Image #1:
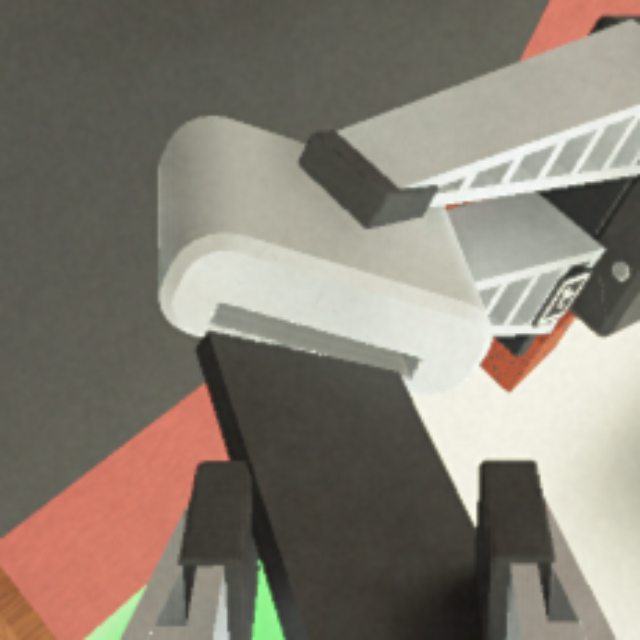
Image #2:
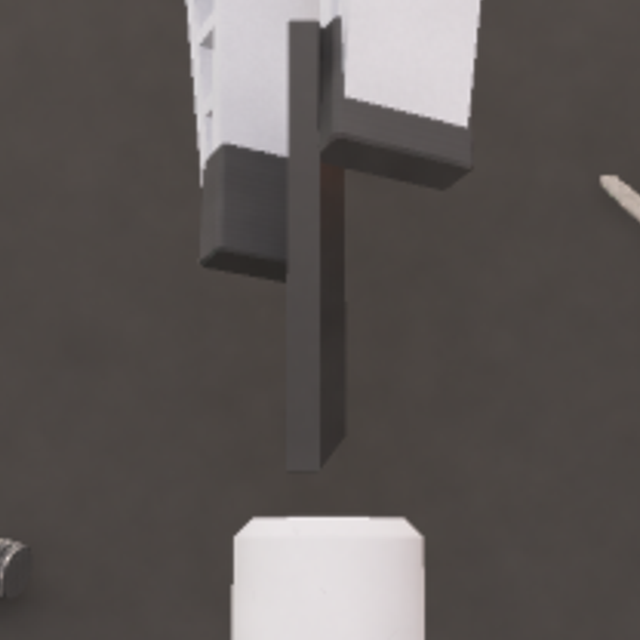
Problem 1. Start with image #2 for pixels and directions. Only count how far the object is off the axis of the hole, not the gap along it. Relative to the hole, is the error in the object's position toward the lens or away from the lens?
Away from the lens

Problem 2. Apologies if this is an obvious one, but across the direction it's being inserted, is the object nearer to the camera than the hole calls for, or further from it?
further

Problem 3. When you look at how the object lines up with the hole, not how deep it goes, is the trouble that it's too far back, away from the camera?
Yes

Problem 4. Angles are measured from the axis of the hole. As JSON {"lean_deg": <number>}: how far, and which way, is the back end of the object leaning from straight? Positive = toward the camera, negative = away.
{"lean_deg": 11}

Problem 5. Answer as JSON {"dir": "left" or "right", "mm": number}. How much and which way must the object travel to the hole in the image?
{"dir": "left", "mm": 2.9}
